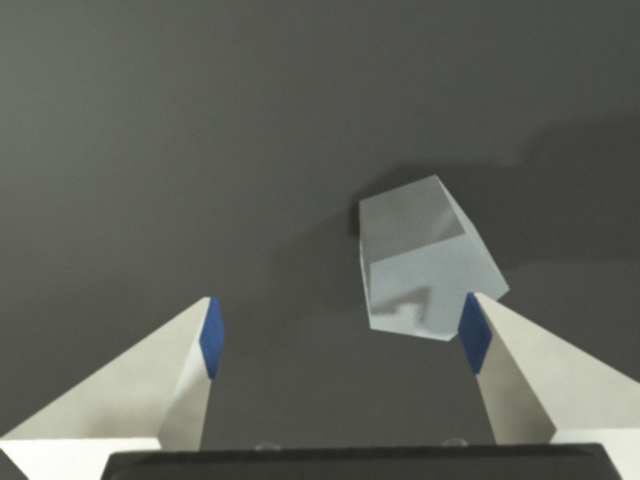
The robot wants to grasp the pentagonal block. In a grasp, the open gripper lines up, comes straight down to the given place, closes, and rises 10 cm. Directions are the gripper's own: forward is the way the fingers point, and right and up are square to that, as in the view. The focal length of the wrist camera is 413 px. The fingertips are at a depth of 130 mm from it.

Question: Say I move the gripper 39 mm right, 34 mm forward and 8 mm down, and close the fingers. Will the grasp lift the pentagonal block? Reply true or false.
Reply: true

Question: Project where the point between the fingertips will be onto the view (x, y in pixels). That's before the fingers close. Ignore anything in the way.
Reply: (434, 262)

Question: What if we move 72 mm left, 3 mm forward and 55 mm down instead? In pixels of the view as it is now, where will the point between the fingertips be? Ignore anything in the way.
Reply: (157, 408)

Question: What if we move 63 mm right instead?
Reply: (540, 309)

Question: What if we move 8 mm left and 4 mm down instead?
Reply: (317, 323)
